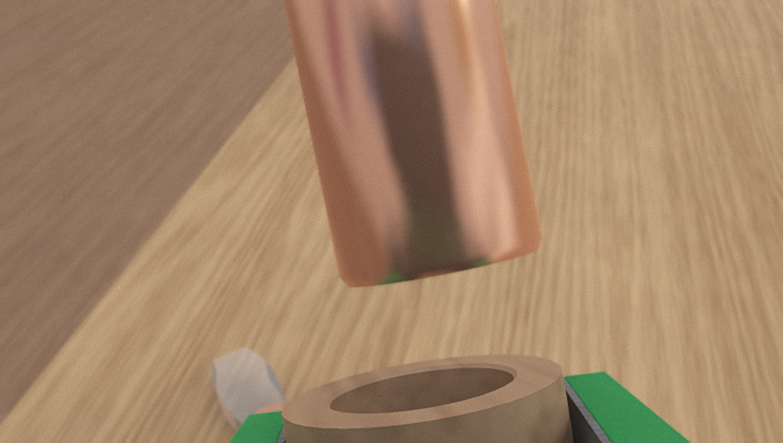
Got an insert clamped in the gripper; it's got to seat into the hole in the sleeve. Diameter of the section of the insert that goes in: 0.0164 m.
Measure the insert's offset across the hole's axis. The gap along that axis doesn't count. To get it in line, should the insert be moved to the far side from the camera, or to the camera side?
To the far side from the camera, 13.4 mm.

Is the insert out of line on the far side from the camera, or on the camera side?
On the camera side, 13.4 mm.

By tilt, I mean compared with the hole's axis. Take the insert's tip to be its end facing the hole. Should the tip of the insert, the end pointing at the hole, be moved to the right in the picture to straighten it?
No

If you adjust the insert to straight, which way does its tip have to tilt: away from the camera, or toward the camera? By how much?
Toward the camera, 2 degrees

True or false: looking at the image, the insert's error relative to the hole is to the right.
True
